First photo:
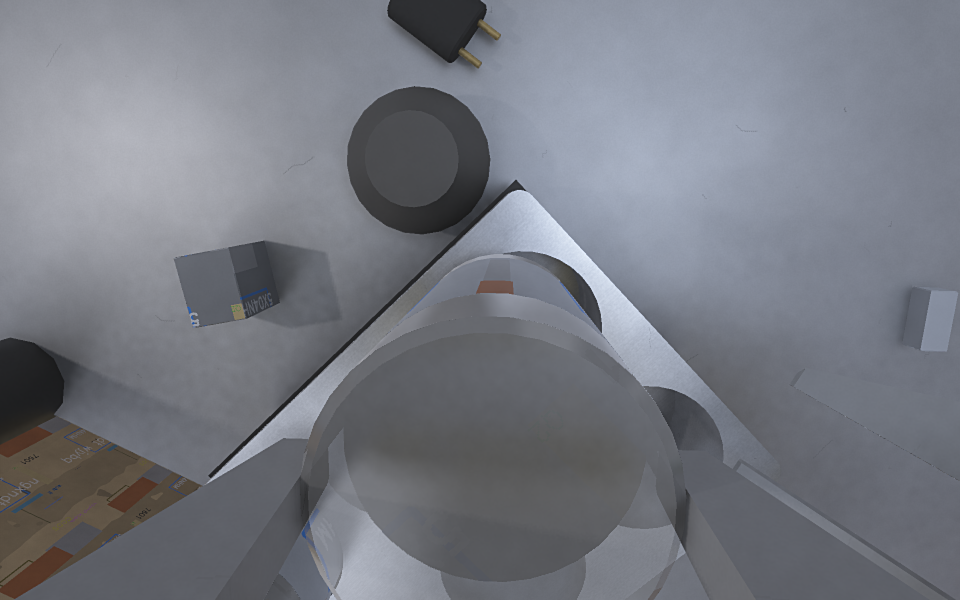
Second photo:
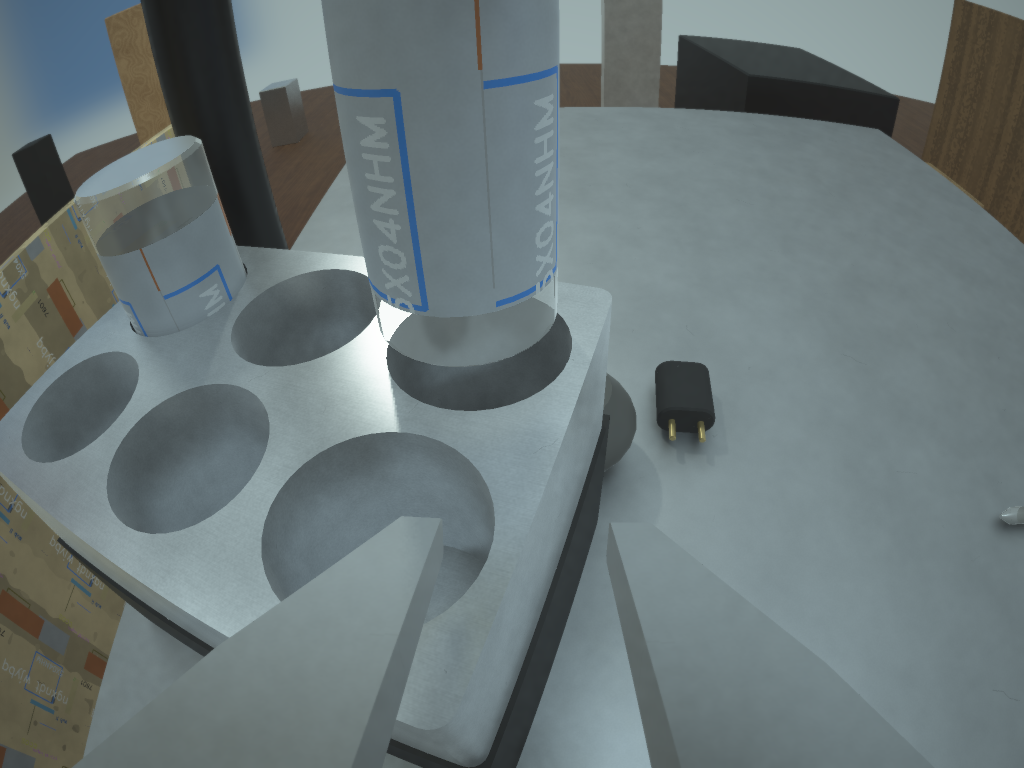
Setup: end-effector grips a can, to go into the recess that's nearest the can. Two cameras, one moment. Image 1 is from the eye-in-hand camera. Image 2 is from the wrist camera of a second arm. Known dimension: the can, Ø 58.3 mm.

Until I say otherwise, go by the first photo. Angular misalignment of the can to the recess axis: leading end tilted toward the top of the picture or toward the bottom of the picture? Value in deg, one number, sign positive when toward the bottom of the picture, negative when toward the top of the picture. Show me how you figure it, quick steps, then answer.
Leading end at [500, 332]
50 mm back along its center line: [497, 369]
If it were straight, that would be at [499, 374]
The difference has a component of 5.2 px toward the top of the picture
At about 3.39 px/mm, that's 5.2 / 3.39 = 1.5 mm
Its back end leans asin(1.5 / 50) = 2° that way, so its leading end points toward the bottom of the picture
Answer: 2

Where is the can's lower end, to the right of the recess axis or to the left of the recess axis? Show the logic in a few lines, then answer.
Leading end at [500, 332], recess at [522, 330]
Gap along the axis ≈ 6.5 mm
Pushed straight in, it lands at [500, 328]
Its miss has a component of 22.1 px to the left
Scale that way ≈ 2.63 px/mm
Offset = 22.1 / 2.63 = 8.4 mm
Answer: left

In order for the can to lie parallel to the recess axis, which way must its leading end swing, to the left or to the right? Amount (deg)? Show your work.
Leading end at [500, 332]
50 mm back along its center line: [497, 369]
If it were straight, that would be at [499, 374]
The difference has a component of 1.8 px to the left
At about 3.53 px/mm, that's 1.8 / 3.53 = 0.5 mm
Its back end leans asin(0.5 / 50) = 1° that way, so its leading end points to the right
Answer: left, 1 degree

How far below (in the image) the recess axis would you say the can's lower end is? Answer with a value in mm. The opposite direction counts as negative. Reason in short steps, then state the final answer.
Leading end at [500, 332], recess at [522, 330]
Gap along the axis ≈ 6.5 mm
Pushed straight in, it lands at [500, 328]
Its miss has a component of 1.8 px toward the top of the picture
Scale that way ≈ 2.56 px/mm
Offset = 1.8 / 2.56 = 0.7 mm
Answer: -0.7
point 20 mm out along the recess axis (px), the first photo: [524, 343]
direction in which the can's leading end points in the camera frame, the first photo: [0.05, -0.15, 0.99]
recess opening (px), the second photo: [478, 342]
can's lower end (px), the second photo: [467, 312]
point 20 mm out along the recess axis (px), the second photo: [471, 291]
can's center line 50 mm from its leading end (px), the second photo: [454, 168]
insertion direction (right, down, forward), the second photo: [0.05, 0.72, 0.69]
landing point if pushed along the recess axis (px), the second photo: [469, 328]

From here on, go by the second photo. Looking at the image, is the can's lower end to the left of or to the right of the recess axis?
left

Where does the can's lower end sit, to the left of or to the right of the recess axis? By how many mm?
left, 2.2 mm
